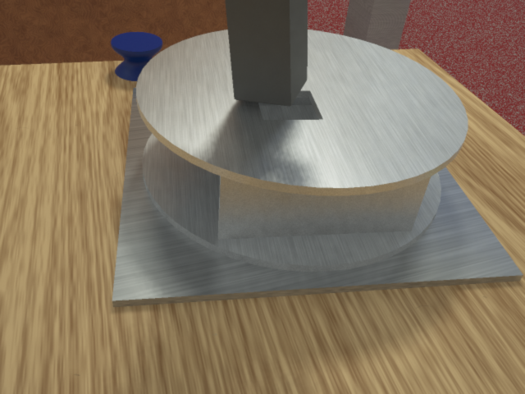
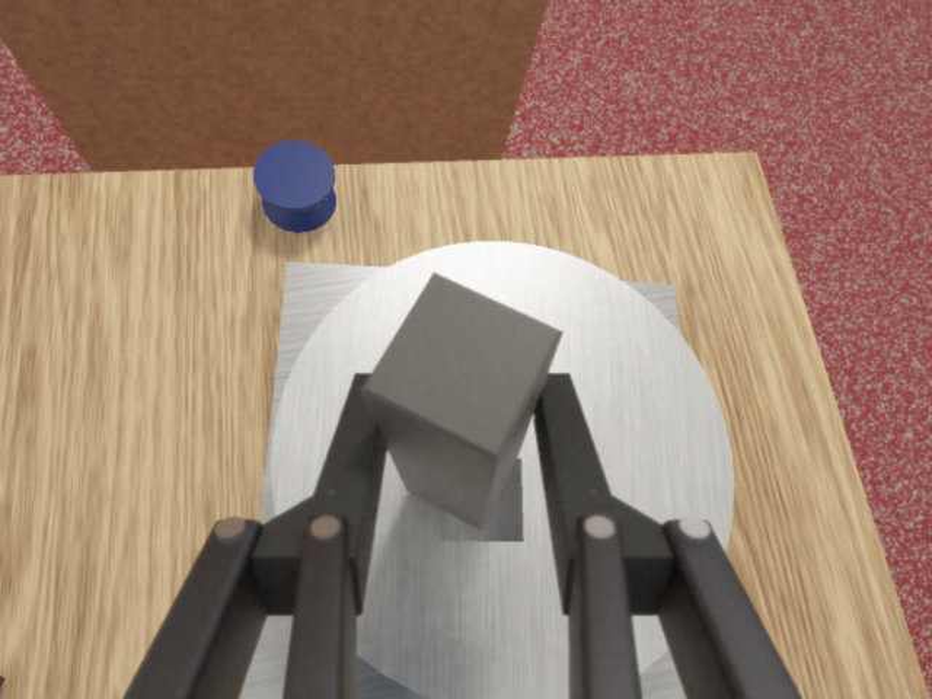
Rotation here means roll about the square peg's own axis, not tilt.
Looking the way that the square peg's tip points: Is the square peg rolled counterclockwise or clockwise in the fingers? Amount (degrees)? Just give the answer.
28° clockwise
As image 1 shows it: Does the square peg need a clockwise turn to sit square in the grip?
no
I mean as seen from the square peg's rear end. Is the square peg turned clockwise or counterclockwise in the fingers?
clockwise
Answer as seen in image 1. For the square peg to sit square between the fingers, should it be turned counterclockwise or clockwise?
counterclockwise
